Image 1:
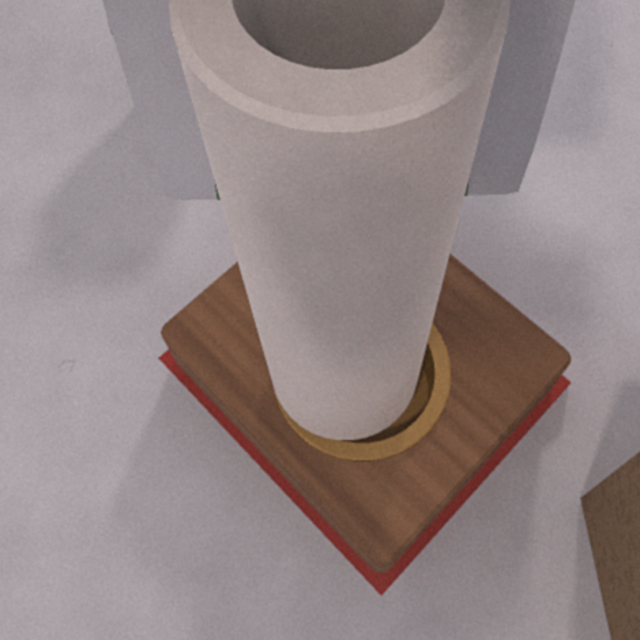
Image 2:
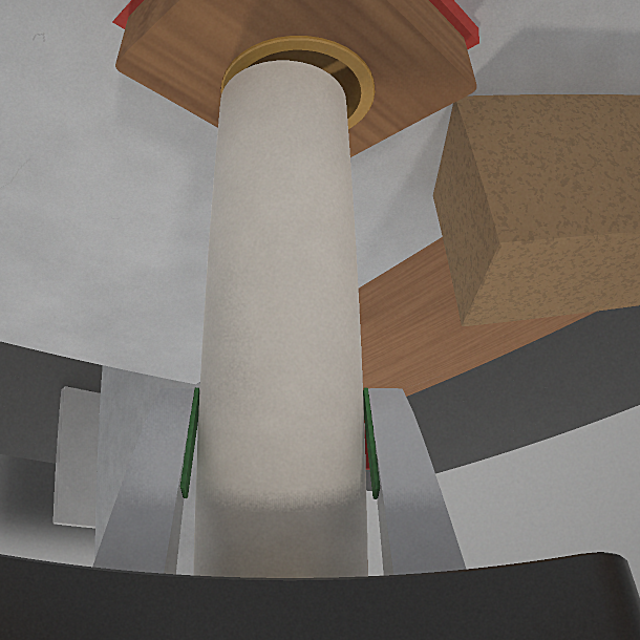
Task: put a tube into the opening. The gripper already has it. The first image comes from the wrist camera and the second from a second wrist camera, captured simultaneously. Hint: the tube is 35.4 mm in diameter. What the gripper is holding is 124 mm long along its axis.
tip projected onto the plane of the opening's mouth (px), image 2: (283, 96)
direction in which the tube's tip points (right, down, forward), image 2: [0.00, -0.89, 0.46]
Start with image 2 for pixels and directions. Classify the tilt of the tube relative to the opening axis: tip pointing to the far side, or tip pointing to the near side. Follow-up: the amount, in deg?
0 degrees
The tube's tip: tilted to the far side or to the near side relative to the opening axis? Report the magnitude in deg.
0 degrees
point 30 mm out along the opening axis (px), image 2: (298, 182)
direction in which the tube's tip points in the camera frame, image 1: [0.02, 0.46, 0.89]
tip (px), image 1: (344, 366)
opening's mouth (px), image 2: (297, 96)
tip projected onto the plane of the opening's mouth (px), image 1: (344, 371)
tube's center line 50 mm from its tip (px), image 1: (343, 281)
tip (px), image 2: (283, 105)
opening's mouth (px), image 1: (361, 369)
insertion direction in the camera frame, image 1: [0.02, 0.47, 0.88]
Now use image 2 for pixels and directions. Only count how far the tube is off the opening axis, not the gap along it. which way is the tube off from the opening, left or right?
left
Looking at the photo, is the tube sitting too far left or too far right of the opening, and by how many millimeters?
Too far left, 4.1 mm
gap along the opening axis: 3.2 mm
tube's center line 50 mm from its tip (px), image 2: (282, 264)
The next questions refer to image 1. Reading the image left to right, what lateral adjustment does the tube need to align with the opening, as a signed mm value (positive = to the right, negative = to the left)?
+4.1 mm
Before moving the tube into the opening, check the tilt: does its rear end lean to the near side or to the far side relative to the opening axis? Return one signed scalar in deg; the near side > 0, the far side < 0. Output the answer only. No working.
0
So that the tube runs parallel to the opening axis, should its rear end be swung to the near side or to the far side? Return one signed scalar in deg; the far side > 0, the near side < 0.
0
